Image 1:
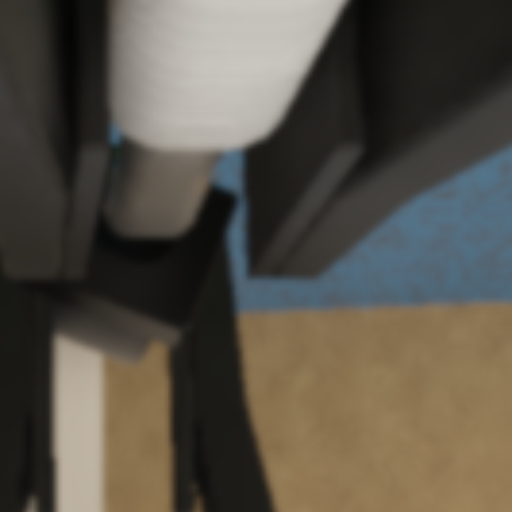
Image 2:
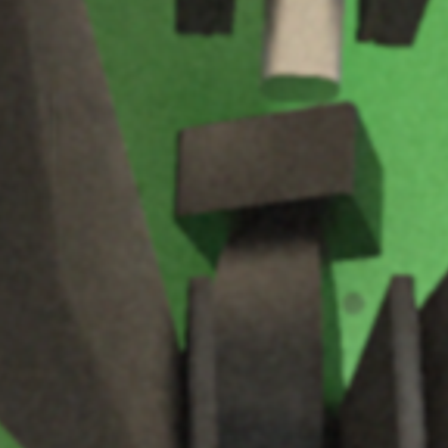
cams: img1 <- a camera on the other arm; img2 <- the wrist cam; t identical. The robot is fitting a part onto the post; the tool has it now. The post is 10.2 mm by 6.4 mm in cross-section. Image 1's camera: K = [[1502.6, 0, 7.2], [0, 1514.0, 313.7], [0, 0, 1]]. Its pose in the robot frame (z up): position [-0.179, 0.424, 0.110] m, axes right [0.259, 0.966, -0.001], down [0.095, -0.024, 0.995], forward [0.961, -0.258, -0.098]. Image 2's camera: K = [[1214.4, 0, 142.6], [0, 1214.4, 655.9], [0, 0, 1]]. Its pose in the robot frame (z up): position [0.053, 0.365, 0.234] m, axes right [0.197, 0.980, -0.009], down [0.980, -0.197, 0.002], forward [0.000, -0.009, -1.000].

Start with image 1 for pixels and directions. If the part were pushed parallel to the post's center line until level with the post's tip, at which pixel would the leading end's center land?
(134, 209)
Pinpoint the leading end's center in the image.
(129, 228)
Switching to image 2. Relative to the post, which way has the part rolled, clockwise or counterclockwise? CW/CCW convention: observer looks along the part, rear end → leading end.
counterclockwise
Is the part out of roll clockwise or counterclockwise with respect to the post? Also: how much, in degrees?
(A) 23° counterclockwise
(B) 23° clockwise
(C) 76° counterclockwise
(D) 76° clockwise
A
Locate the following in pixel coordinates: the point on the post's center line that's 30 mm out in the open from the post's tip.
(287, 321)
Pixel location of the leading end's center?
(283, 151)
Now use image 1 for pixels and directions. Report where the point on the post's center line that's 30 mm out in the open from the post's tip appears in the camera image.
(128, 271)
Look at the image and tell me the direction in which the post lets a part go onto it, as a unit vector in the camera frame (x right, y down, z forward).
[0.00, -0.20, -0.98]
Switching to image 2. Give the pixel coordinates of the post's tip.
(299, 89)
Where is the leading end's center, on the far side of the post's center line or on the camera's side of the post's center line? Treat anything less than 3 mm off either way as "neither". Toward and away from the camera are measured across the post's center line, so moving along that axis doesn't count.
neither
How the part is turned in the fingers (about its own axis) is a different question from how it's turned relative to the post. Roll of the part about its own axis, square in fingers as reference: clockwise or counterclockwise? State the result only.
counterclockwise
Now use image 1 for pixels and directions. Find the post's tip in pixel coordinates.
(149, 209)
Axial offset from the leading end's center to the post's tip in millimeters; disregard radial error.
8 mm
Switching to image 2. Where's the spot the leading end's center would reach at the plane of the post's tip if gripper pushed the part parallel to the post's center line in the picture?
(286, 88)
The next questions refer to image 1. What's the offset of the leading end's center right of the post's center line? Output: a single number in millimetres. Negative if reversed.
-2
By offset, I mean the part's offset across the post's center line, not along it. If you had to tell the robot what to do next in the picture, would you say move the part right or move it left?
I'd say move it right.
